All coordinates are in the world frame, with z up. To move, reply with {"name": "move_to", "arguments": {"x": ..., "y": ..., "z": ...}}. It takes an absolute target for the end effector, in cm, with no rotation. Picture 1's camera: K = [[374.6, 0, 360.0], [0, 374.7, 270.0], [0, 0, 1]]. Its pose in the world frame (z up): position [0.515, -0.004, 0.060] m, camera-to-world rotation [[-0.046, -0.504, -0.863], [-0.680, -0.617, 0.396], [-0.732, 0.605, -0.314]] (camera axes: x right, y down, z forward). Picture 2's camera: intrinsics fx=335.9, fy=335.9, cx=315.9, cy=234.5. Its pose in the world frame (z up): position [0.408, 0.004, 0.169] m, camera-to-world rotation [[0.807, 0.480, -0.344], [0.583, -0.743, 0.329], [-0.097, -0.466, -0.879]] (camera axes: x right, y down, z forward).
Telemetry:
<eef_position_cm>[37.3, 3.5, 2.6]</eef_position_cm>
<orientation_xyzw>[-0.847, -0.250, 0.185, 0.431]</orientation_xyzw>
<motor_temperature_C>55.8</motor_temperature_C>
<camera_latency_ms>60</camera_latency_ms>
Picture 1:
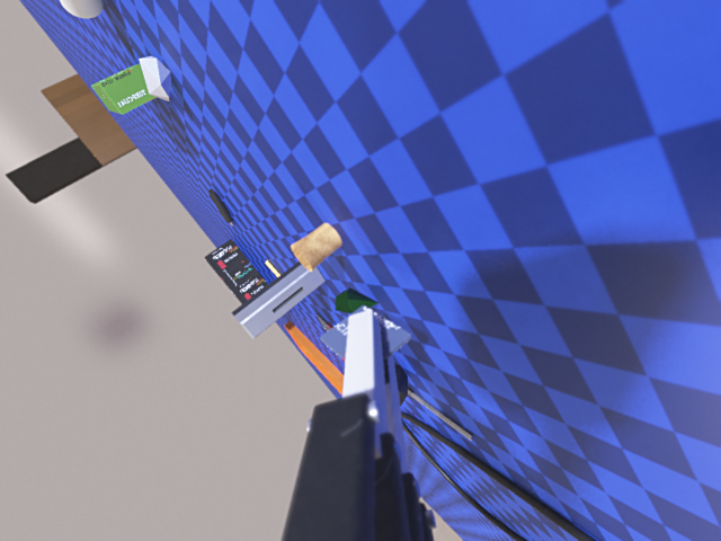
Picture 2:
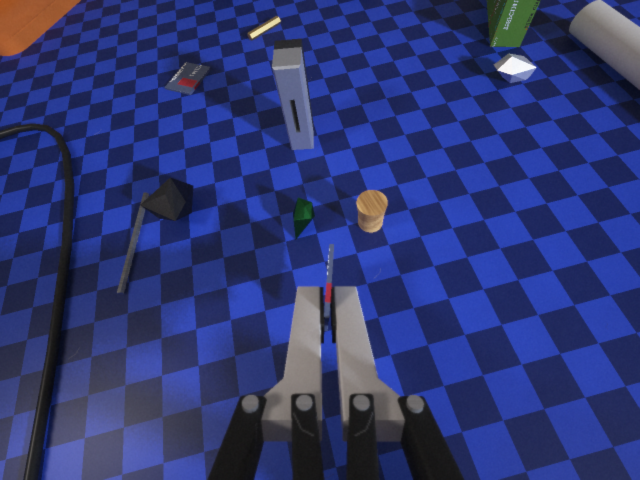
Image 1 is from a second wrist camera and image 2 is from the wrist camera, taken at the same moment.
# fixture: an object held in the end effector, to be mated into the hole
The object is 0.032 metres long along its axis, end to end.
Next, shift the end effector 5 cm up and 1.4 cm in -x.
{"name": "move_to", "arguments": {"x": 35.9, "y": 3.5, "z": 7.6}}
